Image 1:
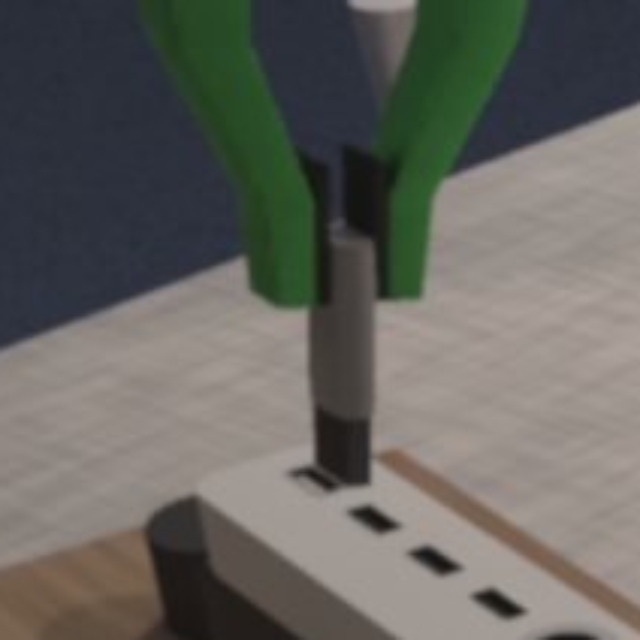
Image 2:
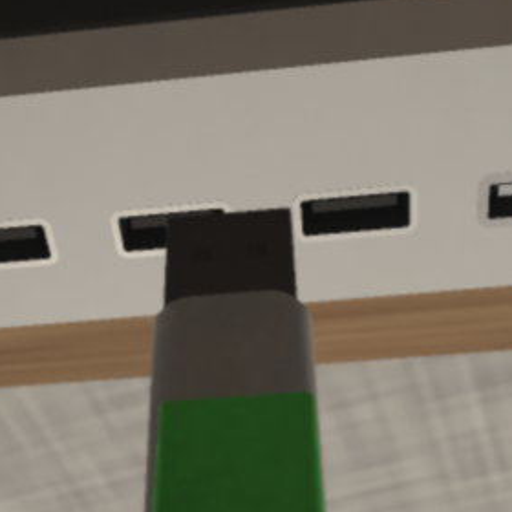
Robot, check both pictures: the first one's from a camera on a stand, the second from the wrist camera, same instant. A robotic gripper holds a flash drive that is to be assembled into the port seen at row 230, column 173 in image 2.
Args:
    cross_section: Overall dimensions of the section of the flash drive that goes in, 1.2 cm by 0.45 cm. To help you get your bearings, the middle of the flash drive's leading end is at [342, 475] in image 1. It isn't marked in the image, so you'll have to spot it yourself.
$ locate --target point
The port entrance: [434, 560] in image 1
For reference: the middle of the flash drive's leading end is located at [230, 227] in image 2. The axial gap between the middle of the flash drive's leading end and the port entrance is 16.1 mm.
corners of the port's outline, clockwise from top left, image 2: [116, 217], [224, 207], [228, 243], [124, 252]
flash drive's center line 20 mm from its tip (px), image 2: [232, 390]
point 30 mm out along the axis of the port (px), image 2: [158, 406]
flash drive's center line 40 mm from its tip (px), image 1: [341, 238]
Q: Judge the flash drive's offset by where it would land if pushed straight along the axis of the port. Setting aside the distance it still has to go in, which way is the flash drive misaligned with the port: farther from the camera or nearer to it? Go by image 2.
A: Nearer
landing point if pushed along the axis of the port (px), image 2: [231, 146]
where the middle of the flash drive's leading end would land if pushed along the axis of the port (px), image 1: [359, 562]
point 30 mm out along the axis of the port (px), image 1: [406, 396]
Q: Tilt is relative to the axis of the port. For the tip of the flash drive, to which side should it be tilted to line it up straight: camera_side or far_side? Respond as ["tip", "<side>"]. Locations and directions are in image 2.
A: ["tip", "far_side"]
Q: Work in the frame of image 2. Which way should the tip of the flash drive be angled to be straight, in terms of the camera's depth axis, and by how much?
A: Away from the camera, 10°
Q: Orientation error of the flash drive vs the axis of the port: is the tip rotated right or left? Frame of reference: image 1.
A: left
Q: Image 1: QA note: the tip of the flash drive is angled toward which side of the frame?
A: Left
